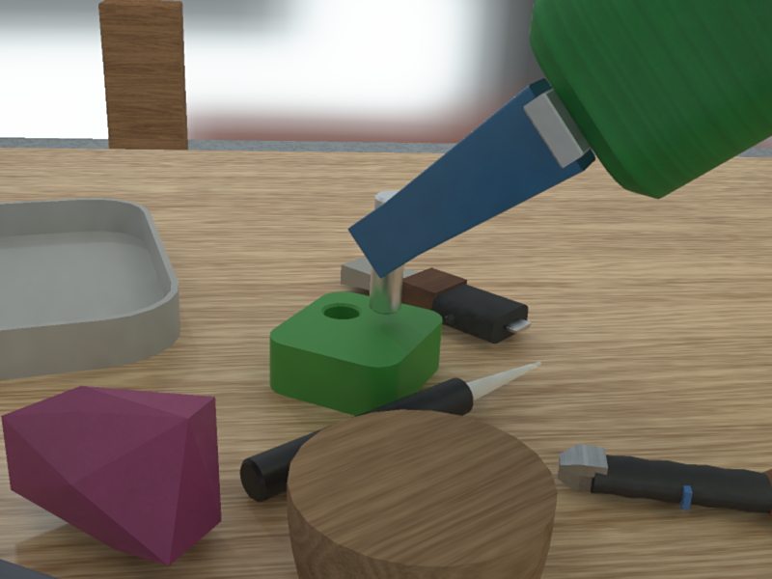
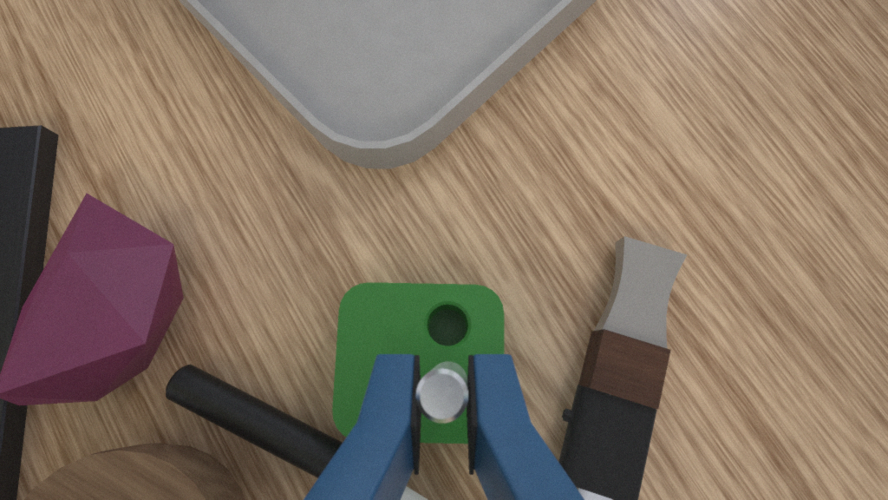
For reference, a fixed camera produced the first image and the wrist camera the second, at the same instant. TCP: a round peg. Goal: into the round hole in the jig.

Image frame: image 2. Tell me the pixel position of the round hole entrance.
(447, 324)

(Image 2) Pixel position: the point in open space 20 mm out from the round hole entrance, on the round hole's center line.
(447, 319)

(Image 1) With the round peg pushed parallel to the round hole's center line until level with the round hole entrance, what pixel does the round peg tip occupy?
(384, 320)

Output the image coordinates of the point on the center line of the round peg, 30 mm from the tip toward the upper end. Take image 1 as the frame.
(390, 222)

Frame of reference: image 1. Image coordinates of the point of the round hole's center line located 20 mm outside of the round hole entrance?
(343, 254)

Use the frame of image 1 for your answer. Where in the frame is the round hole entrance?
(341, 311)

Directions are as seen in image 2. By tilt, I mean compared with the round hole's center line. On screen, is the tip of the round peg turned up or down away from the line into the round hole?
up

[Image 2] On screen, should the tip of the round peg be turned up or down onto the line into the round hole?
down

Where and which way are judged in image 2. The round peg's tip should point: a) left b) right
a

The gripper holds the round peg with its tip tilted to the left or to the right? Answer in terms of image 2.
The tip is tilted to the right.

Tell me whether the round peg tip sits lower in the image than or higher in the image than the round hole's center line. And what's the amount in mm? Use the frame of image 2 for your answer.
Lower, 15.5 mm

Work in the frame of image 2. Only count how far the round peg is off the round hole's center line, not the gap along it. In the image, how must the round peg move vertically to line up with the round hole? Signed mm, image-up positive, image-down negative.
+15.5 mm

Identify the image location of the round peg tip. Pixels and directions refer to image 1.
(384, 308)

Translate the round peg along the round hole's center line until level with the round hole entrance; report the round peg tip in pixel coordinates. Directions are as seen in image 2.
(448, 380)

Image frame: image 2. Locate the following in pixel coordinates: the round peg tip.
(448, 380)
